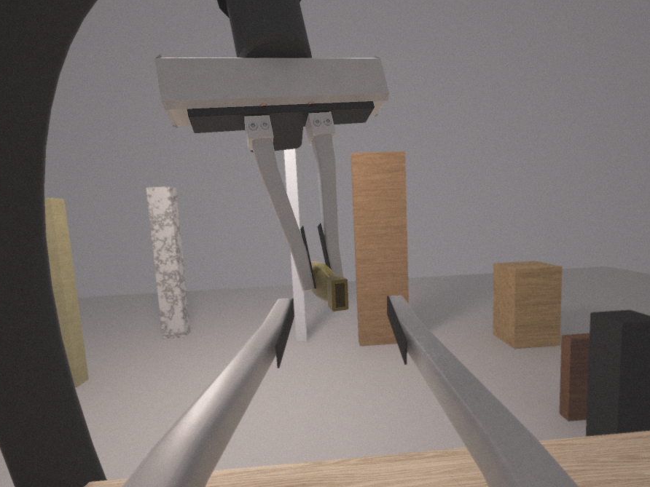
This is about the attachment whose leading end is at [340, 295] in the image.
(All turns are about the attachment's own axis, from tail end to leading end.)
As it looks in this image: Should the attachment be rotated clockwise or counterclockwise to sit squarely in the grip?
counterclockwise

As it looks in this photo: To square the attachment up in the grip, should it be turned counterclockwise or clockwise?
counterclockwise
